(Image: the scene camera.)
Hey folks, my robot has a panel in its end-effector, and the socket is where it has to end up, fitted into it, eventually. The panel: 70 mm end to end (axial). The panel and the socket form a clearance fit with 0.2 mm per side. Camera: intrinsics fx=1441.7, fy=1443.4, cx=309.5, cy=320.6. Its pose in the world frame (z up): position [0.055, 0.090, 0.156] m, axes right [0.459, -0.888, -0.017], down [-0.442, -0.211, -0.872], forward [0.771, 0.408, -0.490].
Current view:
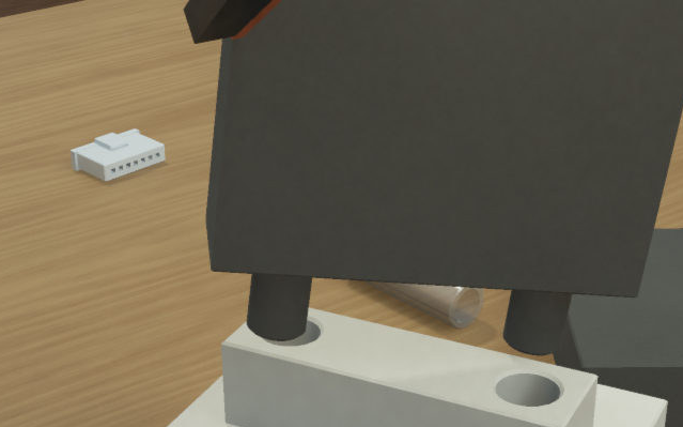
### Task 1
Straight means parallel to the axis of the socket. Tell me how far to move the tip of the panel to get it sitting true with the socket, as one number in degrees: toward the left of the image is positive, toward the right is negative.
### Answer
-7°
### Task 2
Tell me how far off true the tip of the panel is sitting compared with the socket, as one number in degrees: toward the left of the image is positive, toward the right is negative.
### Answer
7°
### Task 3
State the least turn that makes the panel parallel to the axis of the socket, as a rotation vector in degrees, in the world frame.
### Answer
[-5, -6, 0]
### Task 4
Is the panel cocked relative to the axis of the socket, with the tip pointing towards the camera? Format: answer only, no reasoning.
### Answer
Yes
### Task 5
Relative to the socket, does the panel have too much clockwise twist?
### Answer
No.
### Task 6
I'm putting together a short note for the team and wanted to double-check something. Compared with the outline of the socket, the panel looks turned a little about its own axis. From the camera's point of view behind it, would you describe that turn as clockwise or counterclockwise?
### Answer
Counterclockwise
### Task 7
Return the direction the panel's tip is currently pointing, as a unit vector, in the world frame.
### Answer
[-0.11, 0.09, -0.99]
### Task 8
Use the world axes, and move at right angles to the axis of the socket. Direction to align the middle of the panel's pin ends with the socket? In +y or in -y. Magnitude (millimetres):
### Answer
-y, 0.1 mm
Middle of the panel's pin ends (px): x=405, y=336
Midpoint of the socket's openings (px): x=405, y=357
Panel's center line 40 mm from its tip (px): x=449, y=65
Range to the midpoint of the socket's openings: 20.8 cm
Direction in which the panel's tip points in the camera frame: [-0.12, 0.89, 0.44]
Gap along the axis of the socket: 3.4 mm
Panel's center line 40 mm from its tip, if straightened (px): x=409, y=68
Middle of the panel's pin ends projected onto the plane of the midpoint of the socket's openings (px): x=404, y=357
